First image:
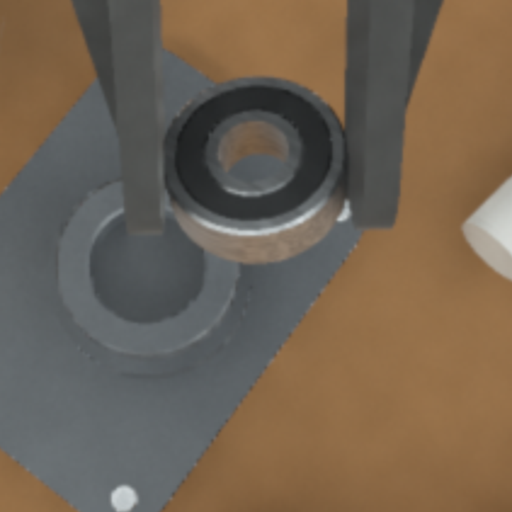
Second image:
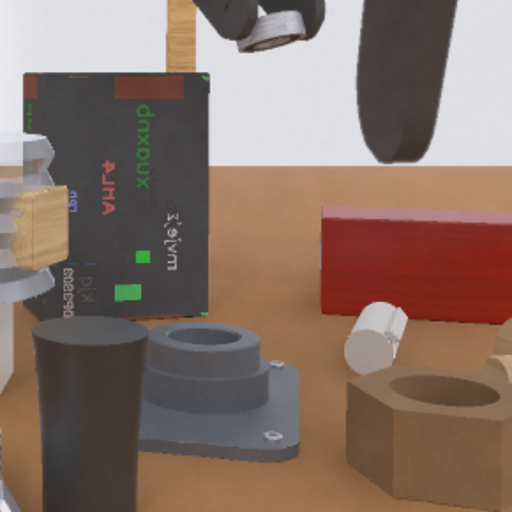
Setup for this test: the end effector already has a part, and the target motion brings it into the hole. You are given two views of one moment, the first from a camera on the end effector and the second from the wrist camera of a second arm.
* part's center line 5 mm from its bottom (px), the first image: (253, 153)
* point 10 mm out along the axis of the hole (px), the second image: (203, 293)
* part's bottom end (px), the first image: (258, 182)
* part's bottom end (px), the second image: (272, 43)
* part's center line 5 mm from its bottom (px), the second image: (267, 23)
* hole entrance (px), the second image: (203, 335)
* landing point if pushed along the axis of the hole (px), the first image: (243, 309)
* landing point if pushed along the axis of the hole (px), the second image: (269, 336)
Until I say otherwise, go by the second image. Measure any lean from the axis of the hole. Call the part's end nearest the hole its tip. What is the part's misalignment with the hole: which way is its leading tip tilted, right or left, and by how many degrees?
Right, 14 degrees
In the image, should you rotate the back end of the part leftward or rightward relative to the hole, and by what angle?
Rightward, 14°
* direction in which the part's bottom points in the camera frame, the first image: [0.12, 0.52, 0.85]
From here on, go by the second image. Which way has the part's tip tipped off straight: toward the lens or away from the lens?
Toward the lens, by 9°.
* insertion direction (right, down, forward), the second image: [0.00, 1.00, 0.04]
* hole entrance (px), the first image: (146, 262)
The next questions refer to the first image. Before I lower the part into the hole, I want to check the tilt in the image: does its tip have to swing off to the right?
No
